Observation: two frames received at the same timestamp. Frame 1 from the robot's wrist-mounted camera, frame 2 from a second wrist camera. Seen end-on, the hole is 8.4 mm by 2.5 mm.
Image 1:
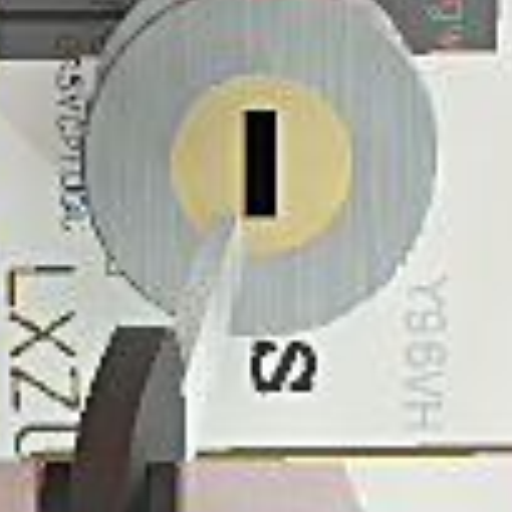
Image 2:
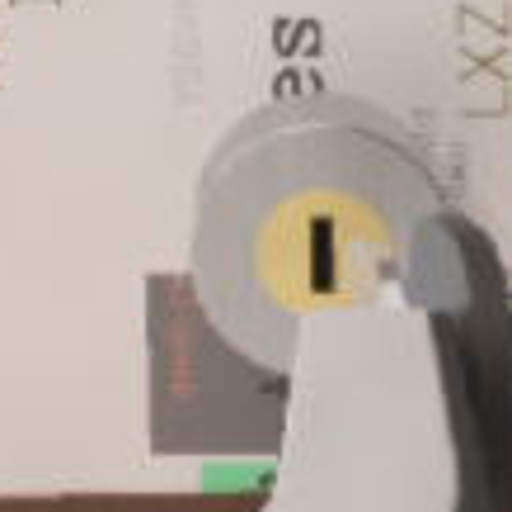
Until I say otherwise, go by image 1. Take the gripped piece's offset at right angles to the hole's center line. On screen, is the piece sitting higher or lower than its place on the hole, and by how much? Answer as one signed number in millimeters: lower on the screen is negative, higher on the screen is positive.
-3.6 mm

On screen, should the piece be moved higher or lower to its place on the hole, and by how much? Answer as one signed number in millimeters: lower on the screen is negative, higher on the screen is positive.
+3.6 mm

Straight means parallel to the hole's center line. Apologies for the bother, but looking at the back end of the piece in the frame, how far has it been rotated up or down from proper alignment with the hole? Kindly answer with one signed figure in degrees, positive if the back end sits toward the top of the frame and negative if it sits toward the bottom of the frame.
-8°

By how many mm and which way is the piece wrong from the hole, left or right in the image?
2.5 mm left

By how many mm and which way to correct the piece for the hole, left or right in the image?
2.5 mm right
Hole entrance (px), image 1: [260, 164]
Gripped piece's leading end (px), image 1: [230, 248]
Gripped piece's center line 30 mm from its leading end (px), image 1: [168, 436]
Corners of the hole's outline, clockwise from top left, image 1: [244, 109], [277, 109], [276, 218], [244, 218]
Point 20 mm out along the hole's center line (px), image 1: [270, 228]
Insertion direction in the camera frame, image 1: [0.00, -0.39, 0.92]
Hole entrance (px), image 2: [322, 254]
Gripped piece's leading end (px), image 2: [351, 259]
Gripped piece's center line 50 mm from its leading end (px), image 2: [474, 395]
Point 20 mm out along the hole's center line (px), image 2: [327, 327]
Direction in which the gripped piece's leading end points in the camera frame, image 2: [-0.15, -0.03, 0.99]
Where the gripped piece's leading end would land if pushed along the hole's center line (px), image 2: [347, 220]
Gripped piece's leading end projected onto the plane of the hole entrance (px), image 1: [227, 211]

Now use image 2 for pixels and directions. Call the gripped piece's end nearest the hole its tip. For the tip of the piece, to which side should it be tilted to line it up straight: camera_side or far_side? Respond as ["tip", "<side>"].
["tip", "camera_side"]

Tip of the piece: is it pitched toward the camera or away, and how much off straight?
Away, 8°
